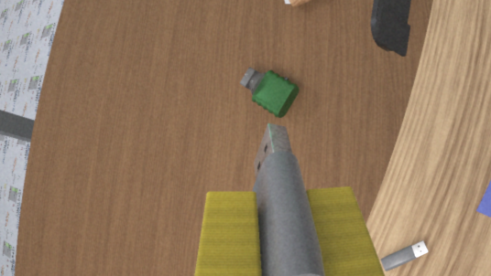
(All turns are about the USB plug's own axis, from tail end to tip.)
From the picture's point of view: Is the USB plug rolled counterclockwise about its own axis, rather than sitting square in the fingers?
no
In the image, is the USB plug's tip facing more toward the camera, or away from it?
away
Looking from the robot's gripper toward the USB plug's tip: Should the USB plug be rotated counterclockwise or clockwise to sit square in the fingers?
counterclockwise
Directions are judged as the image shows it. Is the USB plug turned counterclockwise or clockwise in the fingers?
clockwise
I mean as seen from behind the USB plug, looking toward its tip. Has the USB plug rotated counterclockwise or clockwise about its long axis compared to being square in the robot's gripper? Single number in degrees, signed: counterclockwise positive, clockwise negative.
-14
